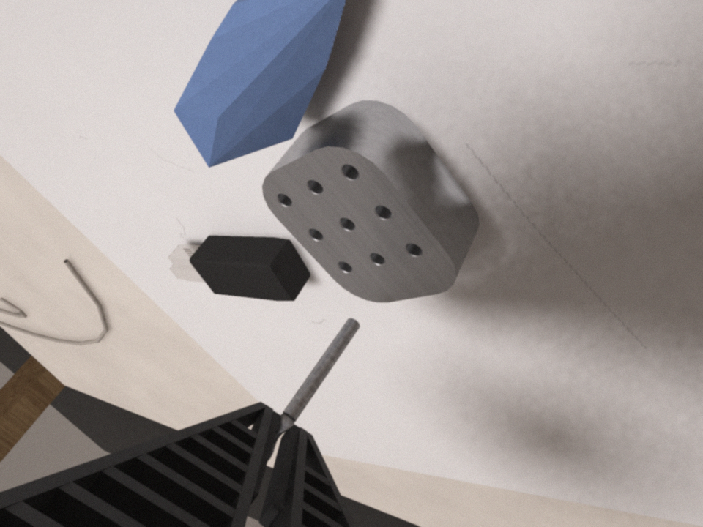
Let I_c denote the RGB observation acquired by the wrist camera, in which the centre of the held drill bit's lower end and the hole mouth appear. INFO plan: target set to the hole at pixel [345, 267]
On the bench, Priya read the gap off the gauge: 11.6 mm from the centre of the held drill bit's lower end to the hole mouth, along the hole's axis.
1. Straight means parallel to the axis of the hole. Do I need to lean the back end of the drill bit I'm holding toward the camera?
Yes.
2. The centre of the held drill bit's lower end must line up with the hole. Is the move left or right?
Left
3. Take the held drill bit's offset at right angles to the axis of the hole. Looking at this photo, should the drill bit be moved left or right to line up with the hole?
It should be moved left.
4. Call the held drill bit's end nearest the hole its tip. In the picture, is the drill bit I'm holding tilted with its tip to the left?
No
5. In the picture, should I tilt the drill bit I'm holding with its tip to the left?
Yes
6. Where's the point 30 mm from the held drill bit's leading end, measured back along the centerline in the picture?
(280, 429)
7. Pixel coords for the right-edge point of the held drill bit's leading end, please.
(360, 326)
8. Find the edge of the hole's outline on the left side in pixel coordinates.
(338, 263)
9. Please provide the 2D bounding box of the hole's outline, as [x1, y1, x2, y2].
[338, 262, 351, 272]
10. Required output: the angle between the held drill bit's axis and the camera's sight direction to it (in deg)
65°
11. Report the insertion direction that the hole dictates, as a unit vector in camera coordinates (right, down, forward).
[0.43, -0.71, 0.56]
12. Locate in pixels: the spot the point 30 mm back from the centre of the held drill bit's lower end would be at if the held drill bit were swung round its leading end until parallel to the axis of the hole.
(292, 433)
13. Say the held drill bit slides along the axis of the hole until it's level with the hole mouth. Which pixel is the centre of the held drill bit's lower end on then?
(374, 285)
